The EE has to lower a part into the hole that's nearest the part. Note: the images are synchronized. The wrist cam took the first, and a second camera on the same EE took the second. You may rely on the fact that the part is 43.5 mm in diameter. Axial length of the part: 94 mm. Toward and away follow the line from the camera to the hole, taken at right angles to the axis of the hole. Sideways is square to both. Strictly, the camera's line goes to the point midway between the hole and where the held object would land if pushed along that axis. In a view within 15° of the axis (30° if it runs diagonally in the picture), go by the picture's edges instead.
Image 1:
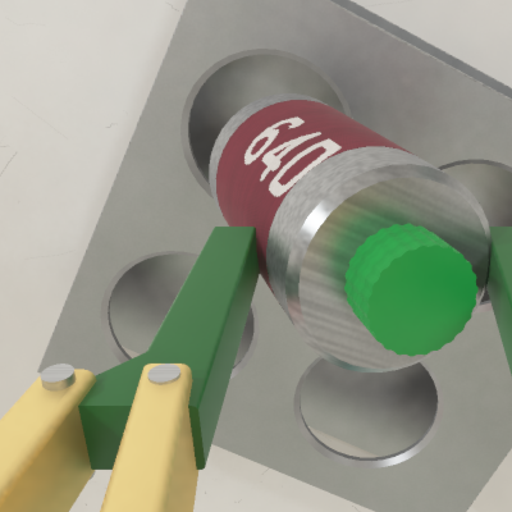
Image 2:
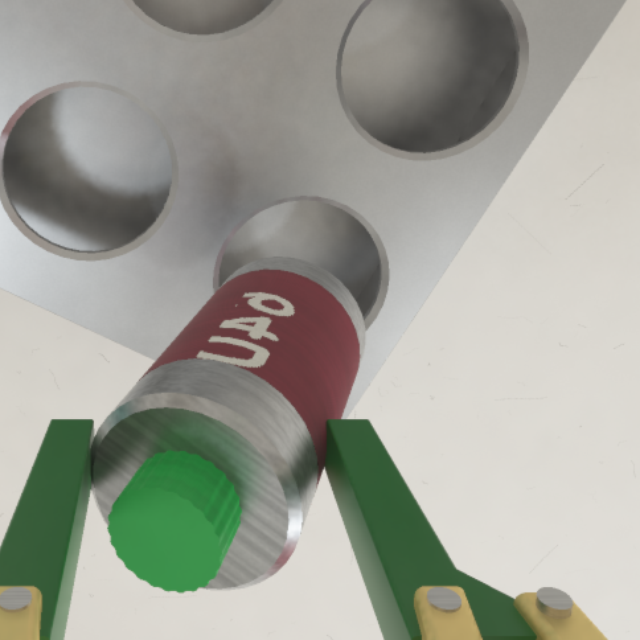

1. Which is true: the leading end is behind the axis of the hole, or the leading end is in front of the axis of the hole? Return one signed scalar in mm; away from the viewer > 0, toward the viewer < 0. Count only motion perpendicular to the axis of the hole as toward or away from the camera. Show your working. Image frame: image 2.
Image 2: leading end at (288, 327), hole at (301, 281)
Image 1: leading end at (284, 169), hole at (268, 138)
Let g be the gap along the axis, d the offset away from image 2's camera, and s the offset to the right in image 2
s ≈ -8.5 mm
In image 2 it looks 10.7 mm out along the axis: 0.39 g + 0.92 d + 0.04 s = 10.7
In image 1 it looks 5.6 mm out along the axis: 0.27 g - 0.61 d + 0.74 s = 5.6
Solving: g = 36.3 mm, d = -3.4 mm
Final answer: -3.4
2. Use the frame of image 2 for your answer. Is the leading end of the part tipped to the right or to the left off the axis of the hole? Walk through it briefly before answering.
Leading end at (288, 327)
50 mm back along its center line: (236, 416)
If it were straight, that would be at (318, 422)
The difference has a component of 75.9 px to the left
At about 4.48 px/mm, that's 75.9 / 4.48 = 16.9 mm
Its rear end leans asin(16.9 / 50) = 20° that way, so its leading end points to the right
Final answer: right
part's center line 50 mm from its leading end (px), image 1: (342, 224)
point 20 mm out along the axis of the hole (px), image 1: (260, 154)
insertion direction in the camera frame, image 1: [0.00, -0.40, 0.92]
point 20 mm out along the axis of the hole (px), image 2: (311, 305)
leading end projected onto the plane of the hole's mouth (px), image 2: (272, 281)
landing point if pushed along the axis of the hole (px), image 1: (296, 138)
